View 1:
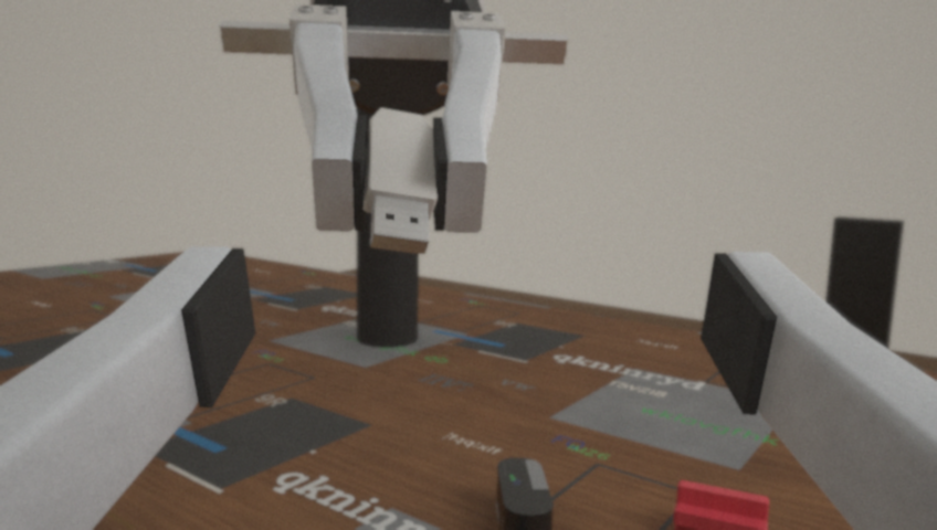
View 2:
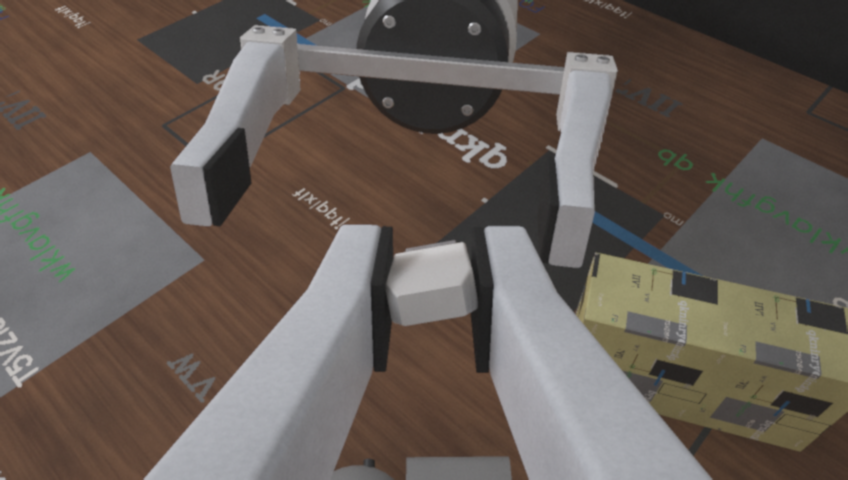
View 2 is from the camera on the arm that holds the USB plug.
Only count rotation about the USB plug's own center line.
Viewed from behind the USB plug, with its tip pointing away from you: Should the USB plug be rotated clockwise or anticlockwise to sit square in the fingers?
clockwise

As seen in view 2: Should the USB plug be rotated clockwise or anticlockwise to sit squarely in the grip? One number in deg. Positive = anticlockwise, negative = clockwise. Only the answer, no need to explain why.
-11
